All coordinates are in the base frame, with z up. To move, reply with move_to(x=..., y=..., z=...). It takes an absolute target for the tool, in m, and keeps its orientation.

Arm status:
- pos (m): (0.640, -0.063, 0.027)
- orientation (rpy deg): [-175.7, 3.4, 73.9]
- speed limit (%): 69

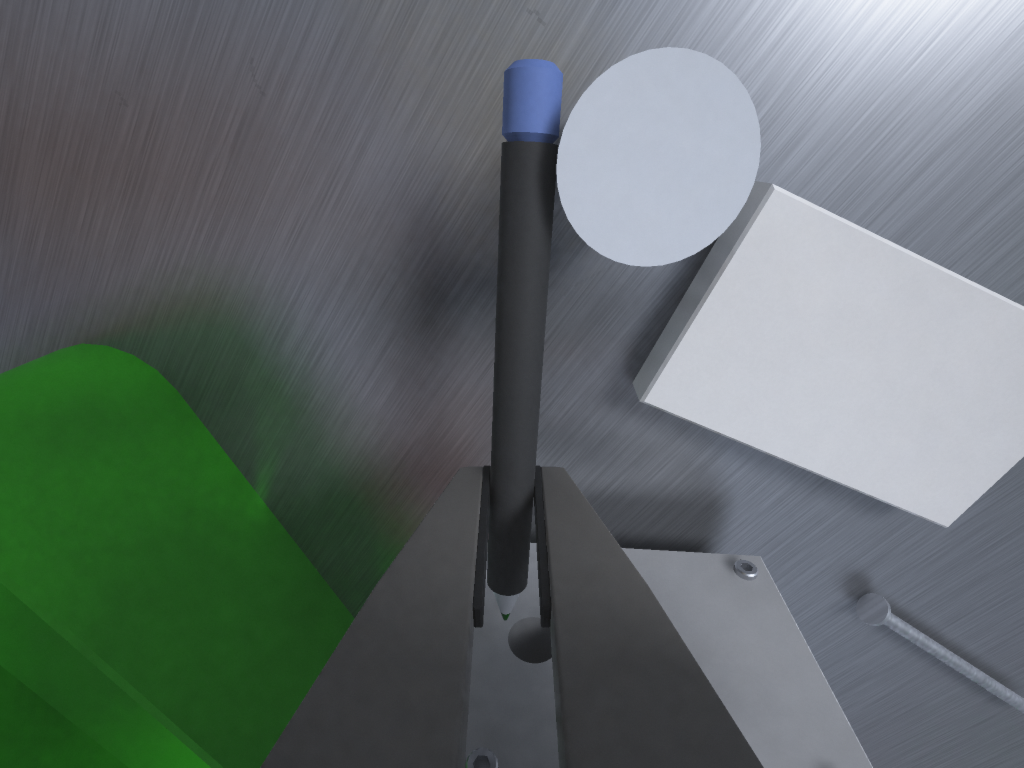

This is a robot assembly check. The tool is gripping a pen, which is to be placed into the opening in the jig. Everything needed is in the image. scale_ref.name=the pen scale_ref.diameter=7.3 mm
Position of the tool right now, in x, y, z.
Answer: (0.640, -0.063, 0.027)
